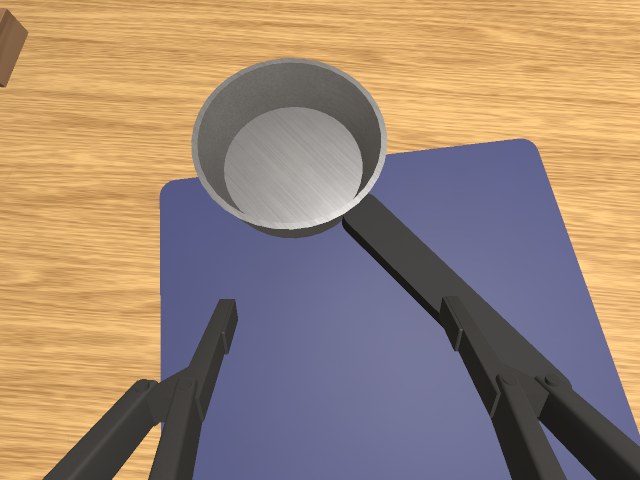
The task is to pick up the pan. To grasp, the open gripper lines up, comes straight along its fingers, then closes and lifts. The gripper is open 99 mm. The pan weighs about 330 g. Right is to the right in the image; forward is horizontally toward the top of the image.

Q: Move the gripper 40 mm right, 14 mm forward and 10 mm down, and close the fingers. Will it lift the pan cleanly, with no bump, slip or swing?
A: No

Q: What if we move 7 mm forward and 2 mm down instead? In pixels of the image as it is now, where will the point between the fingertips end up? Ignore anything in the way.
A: (338, 293)
